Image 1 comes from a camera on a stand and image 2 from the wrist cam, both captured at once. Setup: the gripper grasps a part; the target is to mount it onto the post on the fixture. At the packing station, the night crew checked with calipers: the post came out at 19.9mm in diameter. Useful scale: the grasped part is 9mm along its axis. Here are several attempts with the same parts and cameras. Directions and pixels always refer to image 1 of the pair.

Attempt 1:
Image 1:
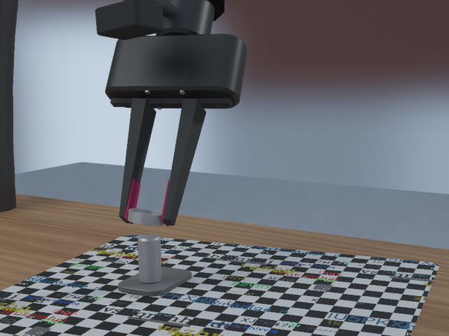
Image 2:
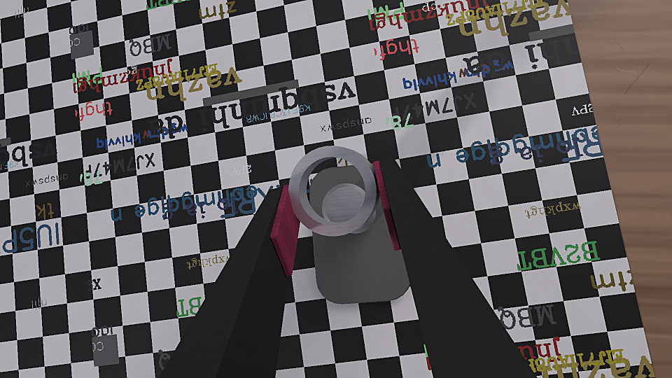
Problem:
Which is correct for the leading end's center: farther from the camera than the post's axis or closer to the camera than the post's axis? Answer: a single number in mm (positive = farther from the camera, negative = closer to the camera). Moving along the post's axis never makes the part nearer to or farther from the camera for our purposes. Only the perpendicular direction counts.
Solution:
-5
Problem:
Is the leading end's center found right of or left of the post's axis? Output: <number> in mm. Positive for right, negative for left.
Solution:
-2
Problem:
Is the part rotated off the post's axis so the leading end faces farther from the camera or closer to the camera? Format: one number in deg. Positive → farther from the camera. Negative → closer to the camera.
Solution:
-3
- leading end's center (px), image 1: (145, 222)
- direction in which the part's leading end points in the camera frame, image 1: [-0.14, 0.99, 0.08]

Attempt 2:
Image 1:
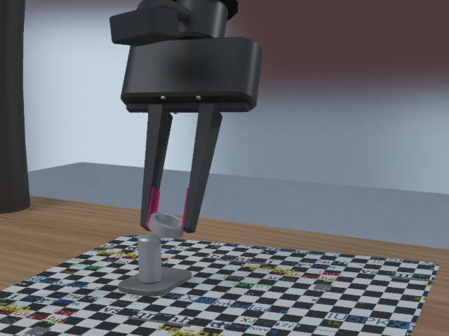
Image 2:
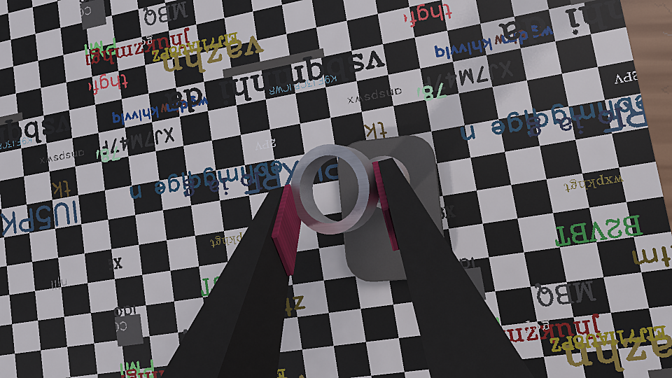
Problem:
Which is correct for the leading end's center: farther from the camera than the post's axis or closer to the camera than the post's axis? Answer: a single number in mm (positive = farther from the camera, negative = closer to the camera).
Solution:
-7
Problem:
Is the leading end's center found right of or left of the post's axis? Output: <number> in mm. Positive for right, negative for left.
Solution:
14
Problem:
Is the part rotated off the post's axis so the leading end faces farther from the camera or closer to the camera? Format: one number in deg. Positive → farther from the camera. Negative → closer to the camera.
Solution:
10
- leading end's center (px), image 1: (165, 229)
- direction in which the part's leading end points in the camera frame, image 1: [-0.31, 0.91, 0.28]
